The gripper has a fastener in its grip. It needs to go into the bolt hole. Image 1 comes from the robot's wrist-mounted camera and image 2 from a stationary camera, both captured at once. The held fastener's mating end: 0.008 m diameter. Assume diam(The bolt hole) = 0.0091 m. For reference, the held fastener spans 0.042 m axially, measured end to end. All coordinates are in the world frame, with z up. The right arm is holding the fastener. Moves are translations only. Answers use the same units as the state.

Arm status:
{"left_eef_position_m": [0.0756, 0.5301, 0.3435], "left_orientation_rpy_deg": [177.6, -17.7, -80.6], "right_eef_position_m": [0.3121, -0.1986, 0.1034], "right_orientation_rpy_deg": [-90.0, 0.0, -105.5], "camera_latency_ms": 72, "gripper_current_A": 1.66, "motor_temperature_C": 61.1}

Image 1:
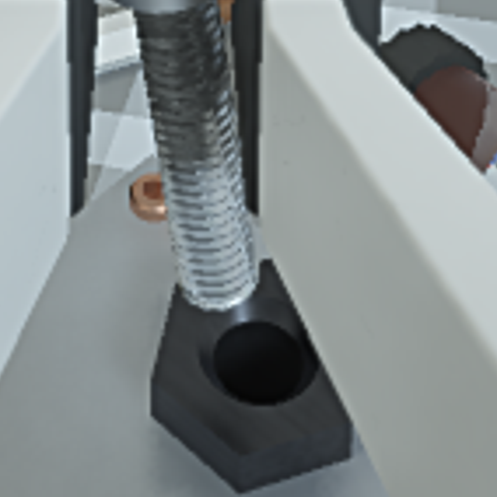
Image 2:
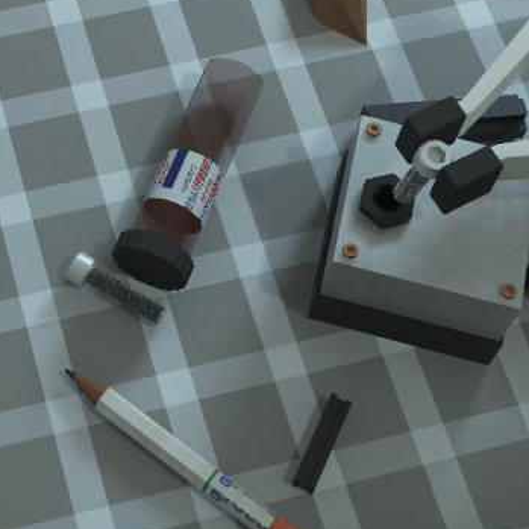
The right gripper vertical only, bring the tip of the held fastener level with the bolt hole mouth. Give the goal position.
[0.3121, -0.1986, 0.0930]
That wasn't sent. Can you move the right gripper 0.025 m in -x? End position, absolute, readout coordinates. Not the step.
[0.2871, -0.1986, 0.1034]
